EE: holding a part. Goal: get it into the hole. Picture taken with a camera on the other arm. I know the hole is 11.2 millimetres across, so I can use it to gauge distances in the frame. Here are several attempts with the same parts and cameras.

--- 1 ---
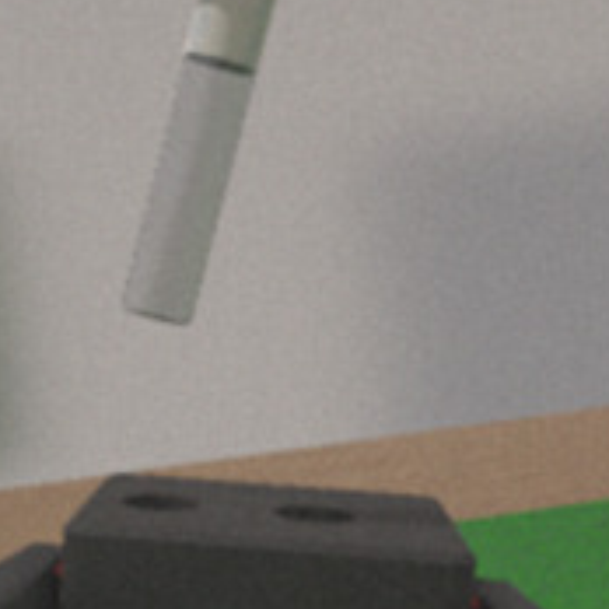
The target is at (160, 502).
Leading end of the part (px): (155, 317)

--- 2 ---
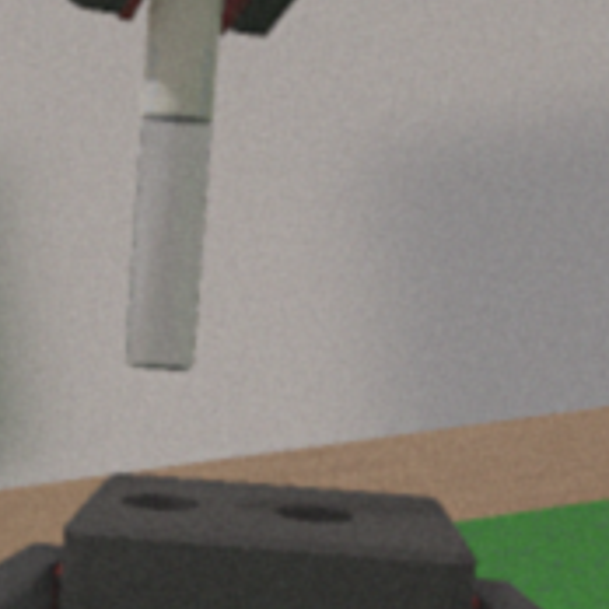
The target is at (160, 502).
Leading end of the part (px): (159, 367)

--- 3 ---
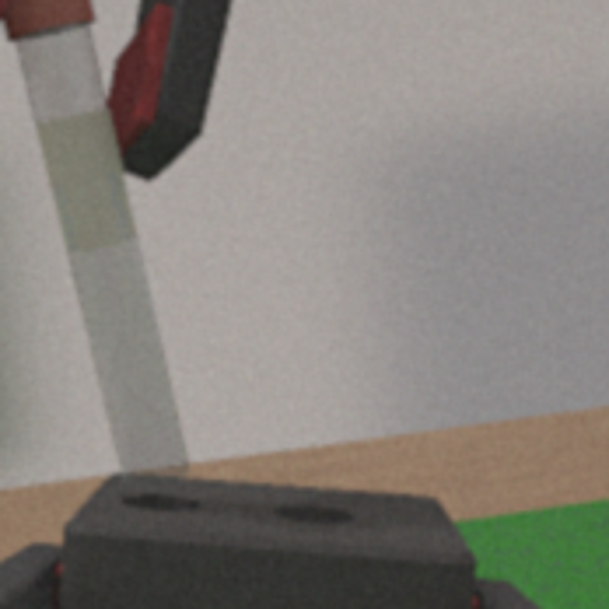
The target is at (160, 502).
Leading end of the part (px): (157, 478)

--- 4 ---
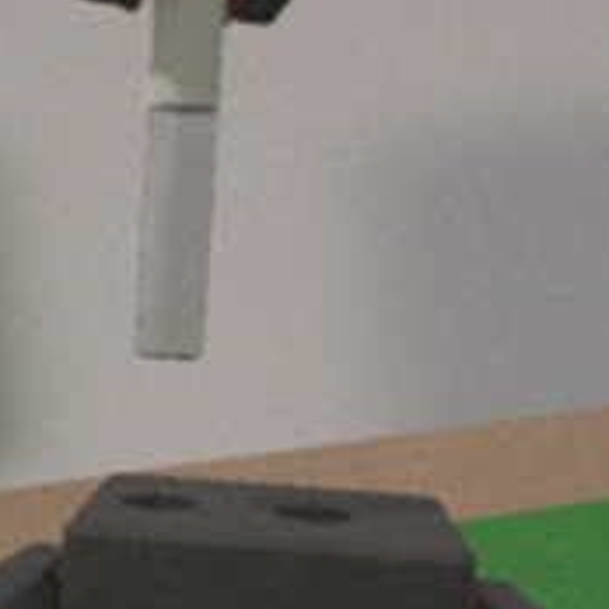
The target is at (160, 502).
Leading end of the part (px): (168, 356)

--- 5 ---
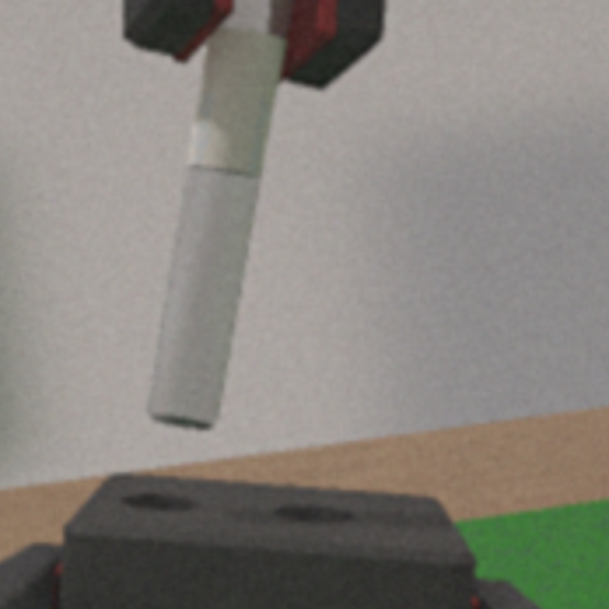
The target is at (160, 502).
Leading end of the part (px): (181, 422)

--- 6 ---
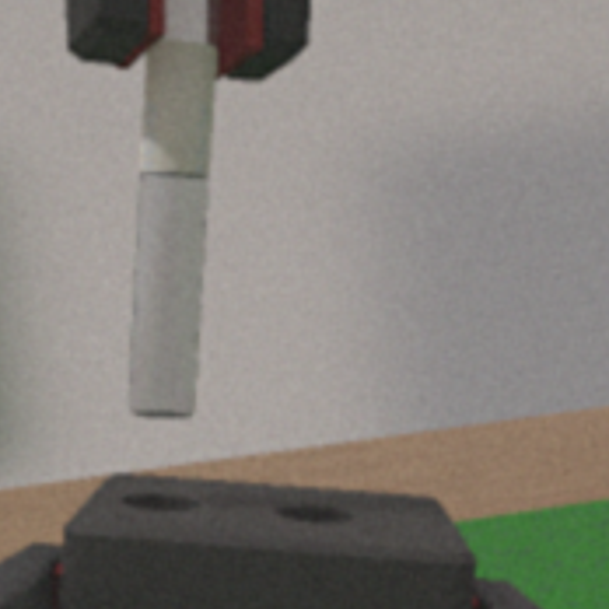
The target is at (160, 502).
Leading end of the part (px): (161, 414)

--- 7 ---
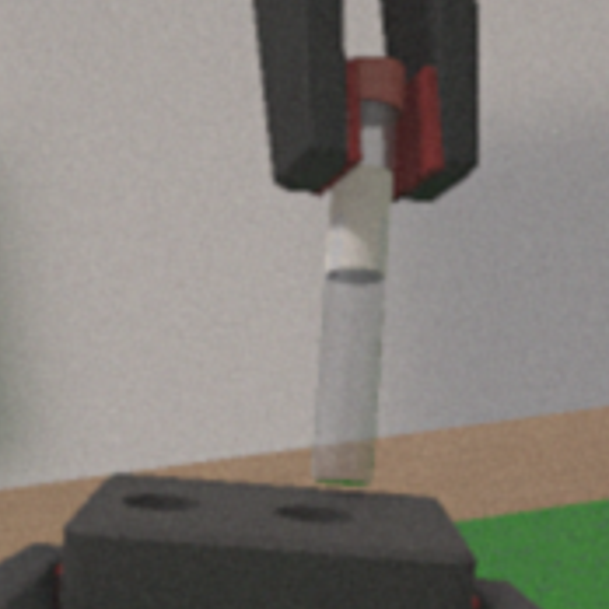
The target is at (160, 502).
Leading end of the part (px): (341, 482)

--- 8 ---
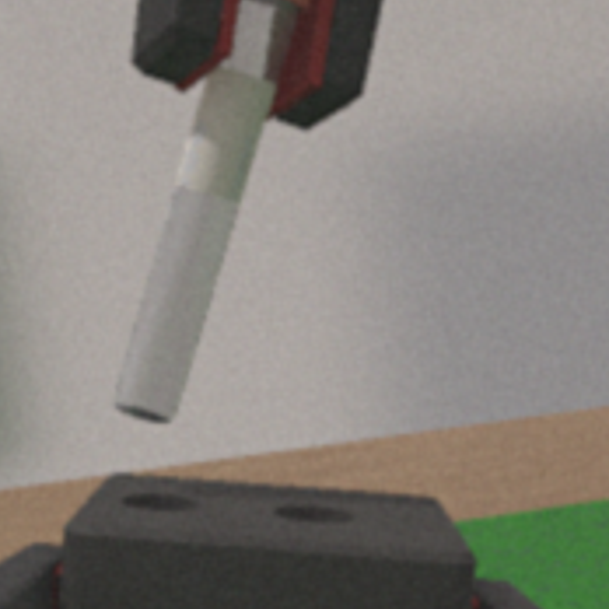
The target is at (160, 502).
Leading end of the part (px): (142, 414)
